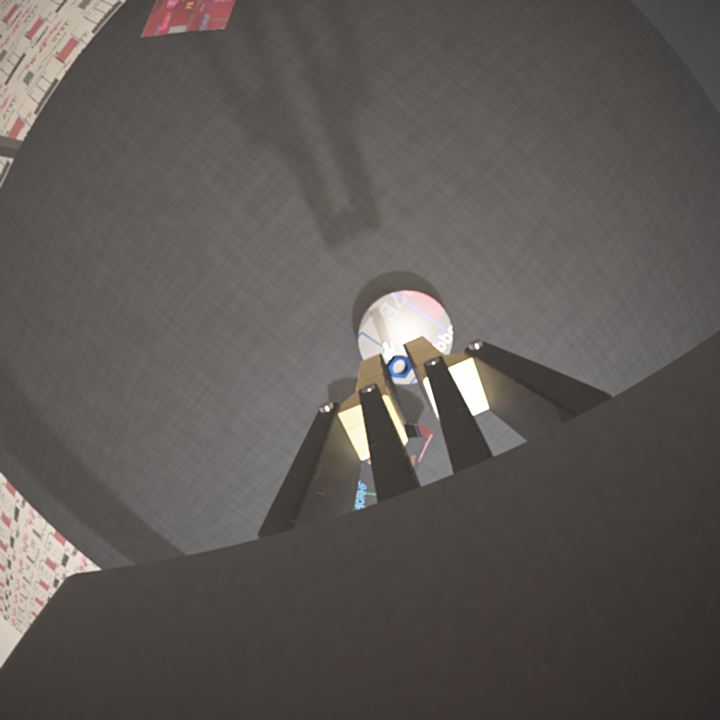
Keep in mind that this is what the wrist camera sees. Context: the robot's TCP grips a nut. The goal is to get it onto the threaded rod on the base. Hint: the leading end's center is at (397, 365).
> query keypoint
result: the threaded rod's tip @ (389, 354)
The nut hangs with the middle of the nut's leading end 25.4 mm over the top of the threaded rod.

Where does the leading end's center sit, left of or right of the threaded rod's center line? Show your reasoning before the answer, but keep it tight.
Leading end at (397, 365), threaded rod at (389, 354)
Gap along the axis ≈ 25.4 mm
Pushed straight on, it lands at (392, 351)
Its miss has a component of 2.8 px right
Scale that way ≈ 1.91 px/mm
Offset = 2.8 / 1.91 = 1.5 mm
=> right
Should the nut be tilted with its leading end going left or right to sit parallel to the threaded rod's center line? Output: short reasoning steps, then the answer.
Leading end at (397, 365)
10 mm back along its center line: (404, 370)
If it were straight, that would be at (399, 371)
The difference has a component of 4.3 px right
At about 2.31 px/mm, that's 4.3 / 2.31 = 1.9 mm
Its back end leans asin(1.9 / 10) = 11° that way, so its leading end points left
=> right
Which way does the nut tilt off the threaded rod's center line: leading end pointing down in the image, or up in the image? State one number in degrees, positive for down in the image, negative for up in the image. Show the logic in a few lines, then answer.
Leading end at (397, 365)
10 mm back along its center line: (404, 370)
If it were straight, that would be at (399, 371)
The difference has a component of 1.6 px up in the image
At about 2.23 px/mm, that's 1.6 / 2.23 = 0.7 mm
Its back end leans asin(0.7 / 10) = 4° that way, so its leading end points down in the image
=> 4
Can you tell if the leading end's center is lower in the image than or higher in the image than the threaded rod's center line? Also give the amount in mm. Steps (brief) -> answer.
Leading end at (397, 365), threaded rod at (389, 354)
Gap along the axis ≈ 25.4 mm
Pushed straight on, it lands at (392, 351)
Its miss has a component of 2.3 px up in the image
Scale that way ≈ 1.86 px/mm
Offset = 2.3 / 1.86 = 1.2 mm
=> 1.2 mm higher
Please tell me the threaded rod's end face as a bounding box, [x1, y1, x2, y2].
[384, 348, 395, 359]
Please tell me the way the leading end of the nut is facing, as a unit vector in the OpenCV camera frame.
[-0.19, -0.19, 0.96]
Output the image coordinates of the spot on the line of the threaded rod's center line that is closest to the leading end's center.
(394, 367)
